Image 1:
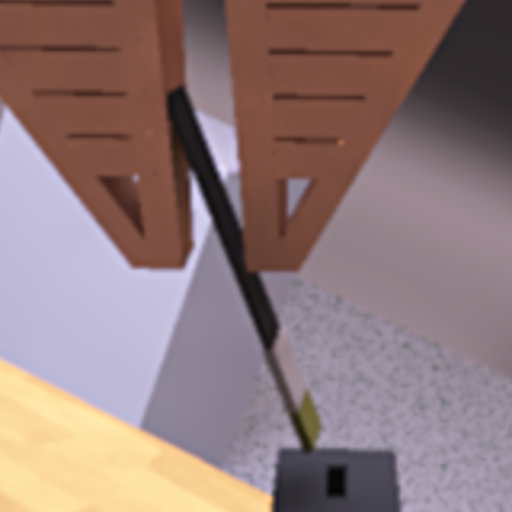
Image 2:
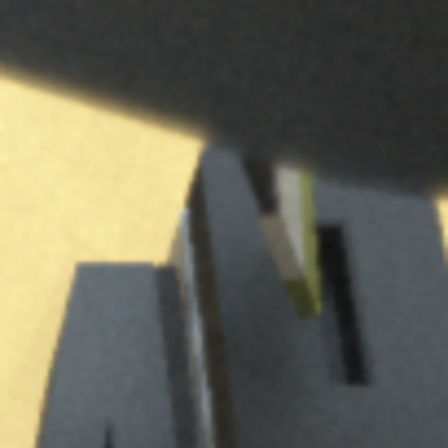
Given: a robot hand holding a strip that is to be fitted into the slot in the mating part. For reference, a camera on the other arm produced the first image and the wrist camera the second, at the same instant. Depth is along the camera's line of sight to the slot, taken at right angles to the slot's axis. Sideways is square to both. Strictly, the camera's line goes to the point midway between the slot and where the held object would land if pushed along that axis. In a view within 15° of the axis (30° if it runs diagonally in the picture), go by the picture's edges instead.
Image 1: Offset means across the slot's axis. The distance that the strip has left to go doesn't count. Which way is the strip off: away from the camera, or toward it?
away
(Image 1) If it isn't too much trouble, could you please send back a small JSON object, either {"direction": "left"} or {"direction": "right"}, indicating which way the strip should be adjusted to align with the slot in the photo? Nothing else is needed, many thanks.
{"direction": "right"}
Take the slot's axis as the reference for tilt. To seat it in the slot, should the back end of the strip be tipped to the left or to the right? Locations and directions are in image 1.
right
